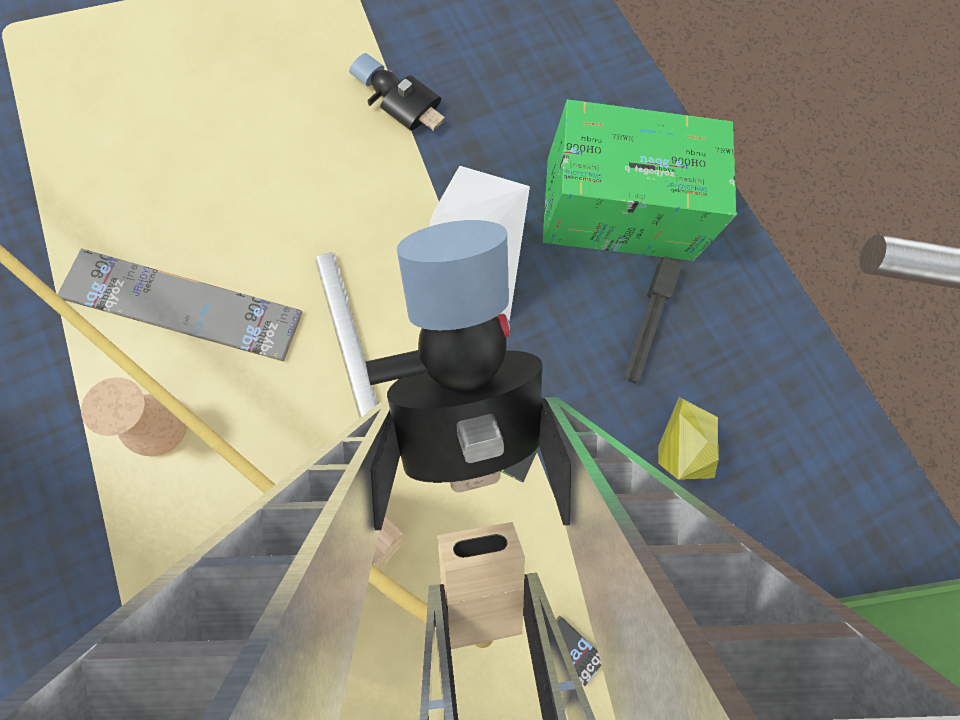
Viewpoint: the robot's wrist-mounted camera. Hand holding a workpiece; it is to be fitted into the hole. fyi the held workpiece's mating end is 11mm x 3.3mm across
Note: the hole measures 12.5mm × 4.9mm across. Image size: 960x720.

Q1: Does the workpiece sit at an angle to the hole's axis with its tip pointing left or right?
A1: right
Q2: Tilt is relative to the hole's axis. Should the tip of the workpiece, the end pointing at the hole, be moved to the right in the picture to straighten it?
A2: No
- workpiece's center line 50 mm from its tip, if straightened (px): x=469, y=268
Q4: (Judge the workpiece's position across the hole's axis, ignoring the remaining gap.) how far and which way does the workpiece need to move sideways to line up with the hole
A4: 0.7 mm right
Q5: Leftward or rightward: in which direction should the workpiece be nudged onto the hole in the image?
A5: Rightward
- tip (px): x=475, y=482
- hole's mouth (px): x=480, y=545
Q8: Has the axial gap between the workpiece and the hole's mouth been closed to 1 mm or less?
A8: no
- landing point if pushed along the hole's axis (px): x=477, y=546
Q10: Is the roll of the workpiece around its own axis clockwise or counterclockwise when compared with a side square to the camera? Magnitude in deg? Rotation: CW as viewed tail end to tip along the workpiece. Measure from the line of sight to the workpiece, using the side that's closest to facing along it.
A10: counterclockwise, 10°
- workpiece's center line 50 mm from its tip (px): x=458, y=303
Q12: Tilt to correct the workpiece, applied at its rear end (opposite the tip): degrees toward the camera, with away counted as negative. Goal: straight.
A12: -12°
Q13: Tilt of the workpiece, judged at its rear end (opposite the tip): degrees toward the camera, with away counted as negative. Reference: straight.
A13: 12°
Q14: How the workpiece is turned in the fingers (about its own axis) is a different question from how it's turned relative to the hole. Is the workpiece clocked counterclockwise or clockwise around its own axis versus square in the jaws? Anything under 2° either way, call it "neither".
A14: counterclockwise
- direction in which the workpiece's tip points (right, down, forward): [0.05, 0.71, 0.70]
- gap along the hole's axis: 20.2 mm
